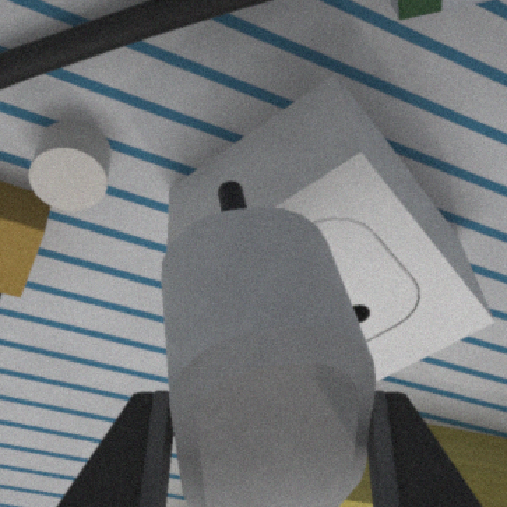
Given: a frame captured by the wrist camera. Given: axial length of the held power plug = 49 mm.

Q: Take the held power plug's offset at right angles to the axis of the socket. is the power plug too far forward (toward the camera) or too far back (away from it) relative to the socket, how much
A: too far forward, 27.0 mm
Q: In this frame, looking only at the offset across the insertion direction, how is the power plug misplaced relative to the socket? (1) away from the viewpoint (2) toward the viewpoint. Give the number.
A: 2
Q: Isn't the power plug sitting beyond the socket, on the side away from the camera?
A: No
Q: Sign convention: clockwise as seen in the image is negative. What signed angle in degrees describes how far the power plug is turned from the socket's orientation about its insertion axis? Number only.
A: -36.4
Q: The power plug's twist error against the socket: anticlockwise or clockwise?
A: The twist error is clockwise.
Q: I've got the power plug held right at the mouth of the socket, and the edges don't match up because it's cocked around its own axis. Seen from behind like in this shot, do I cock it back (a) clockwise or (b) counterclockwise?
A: b
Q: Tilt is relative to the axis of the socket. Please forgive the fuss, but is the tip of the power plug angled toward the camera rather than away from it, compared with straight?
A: No
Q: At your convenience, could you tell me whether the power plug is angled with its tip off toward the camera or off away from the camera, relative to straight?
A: Away
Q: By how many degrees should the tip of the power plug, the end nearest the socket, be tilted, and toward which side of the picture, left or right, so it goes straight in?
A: 5.2° to the right
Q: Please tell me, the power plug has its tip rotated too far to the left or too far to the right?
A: Too far to the left.
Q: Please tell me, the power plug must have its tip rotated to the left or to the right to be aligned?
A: To the right.
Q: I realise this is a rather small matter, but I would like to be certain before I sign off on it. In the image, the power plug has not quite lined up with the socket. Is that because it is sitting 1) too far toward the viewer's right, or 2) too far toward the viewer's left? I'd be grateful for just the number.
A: 2
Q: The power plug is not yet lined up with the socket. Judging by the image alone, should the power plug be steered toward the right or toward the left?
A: Toward the right
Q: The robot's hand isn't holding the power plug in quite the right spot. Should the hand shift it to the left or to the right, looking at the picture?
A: It should shift it to the right.
